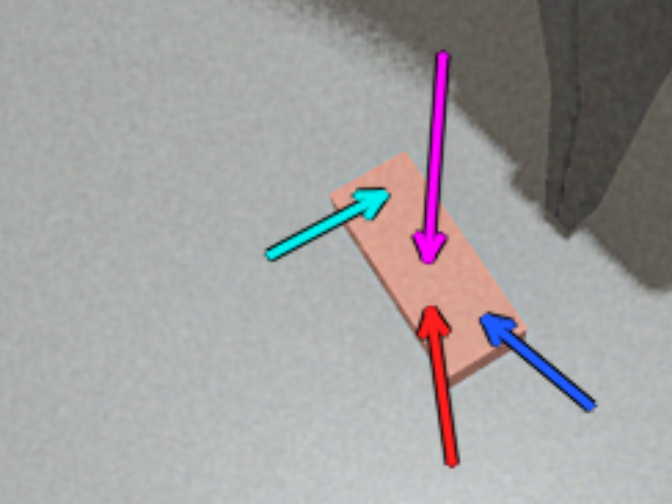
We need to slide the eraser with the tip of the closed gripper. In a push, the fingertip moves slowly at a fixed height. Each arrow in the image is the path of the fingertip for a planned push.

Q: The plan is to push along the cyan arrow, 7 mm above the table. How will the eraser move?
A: It slides, and turns clockwise by about 25° (seen from above).
